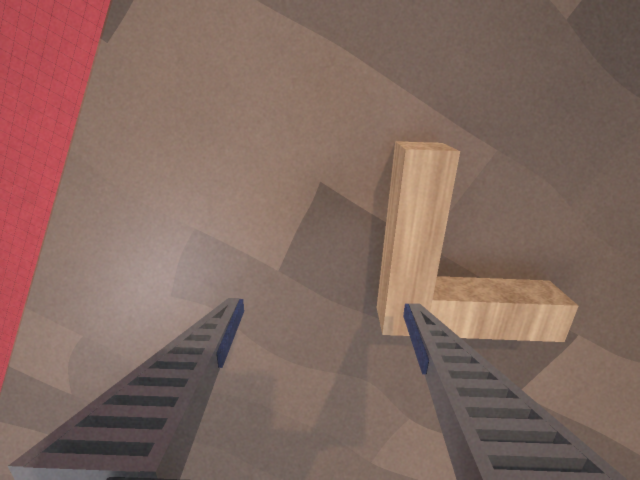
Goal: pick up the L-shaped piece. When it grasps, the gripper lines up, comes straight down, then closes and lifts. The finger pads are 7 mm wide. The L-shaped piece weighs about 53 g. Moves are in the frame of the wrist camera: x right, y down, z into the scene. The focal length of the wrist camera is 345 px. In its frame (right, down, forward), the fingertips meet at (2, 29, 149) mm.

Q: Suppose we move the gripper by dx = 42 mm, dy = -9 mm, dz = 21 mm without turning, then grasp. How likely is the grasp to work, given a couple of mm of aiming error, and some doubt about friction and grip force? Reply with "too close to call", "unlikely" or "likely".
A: likely

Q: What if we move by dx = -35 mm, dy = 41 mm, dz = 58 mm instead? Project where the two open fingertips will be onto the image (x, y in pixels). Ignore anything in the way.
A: (206, 355) and (321, 359)

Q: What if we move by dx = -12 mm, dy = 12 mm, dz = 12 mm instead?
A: (223, 324) and (370, 329)

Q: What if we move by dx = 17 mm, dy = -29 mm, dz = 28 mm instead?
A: (288, 238) and (422, 242)
